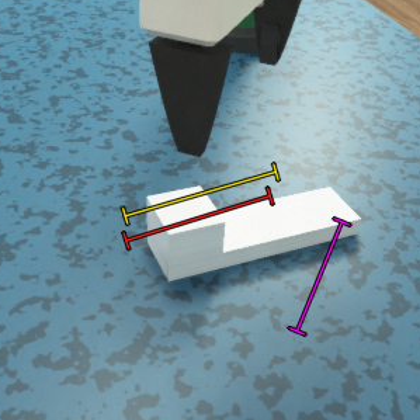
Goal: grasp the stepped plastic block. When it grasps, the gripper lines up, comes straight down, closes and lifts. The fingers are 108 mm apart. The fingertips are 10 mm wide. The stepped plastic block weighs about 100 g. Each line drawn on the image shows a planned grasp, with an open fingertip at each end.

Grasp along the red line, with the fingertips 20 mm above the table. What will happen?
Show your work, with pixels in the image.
Open fingertips: (126, 240) and (270, 196)
Way in: clear.
The fingers overlap it by 18 mm from their tips.
Width at the pads: 37 mm
Once gripped, the pads press on it about 5° from head-on.
Weight: about 100 g
Center of mass: (233, 228), 37 mm horizontally from the middle of where it's gripped
The pads can hold that.
Answer: It's held firmly, and lifts cleanly.
